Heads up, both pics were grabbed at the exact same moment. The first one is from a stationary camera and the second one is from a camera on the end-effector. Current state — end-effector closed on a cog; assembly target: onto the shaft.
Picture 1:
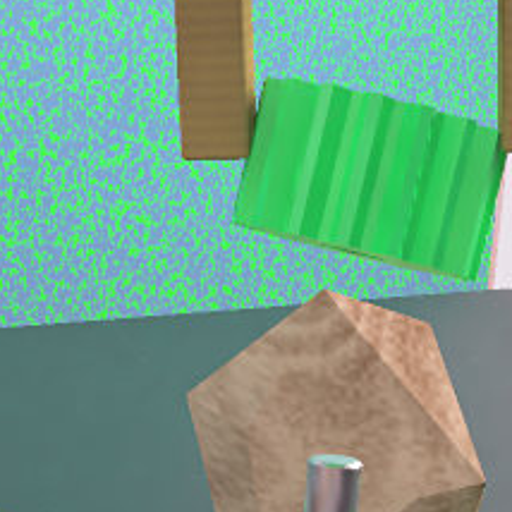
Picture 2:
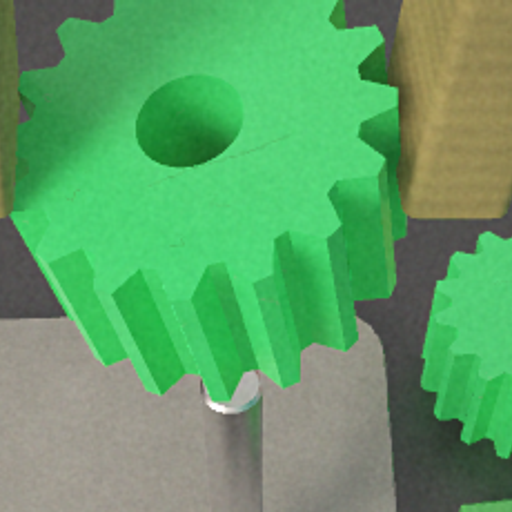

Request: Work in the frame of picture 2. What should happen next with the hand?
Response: Tilt the cog's top 8.4 degrees to the right and 6.8 degrees further from the camera, pivoting on its bottom. Shift the cog 2.2 mm further from the camera. Then guide it straight on.
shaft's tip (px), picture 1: [335, 459]
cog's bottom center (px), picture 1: [353, 252]
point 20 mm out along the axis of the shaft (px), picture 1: [347, 323]
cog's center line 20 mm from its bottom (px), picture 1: [386, 114]
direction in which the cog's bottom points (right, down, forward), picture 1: [-0.23, 0.96, 0.15]
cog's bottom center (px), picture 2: [227, 243]
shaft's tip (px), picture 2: [231, 384]
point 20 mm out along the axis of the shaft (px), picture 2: [227, 286]
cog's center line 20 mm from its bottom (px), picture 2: [190, 124]
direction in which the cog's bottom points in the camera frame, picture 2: [0.26, 0.33, 0.91]
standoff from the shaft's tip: 30.1 mm
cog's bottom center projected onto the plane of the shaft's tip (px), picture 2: [232, 399]
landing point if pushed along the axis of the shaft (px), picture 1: [335, 456]
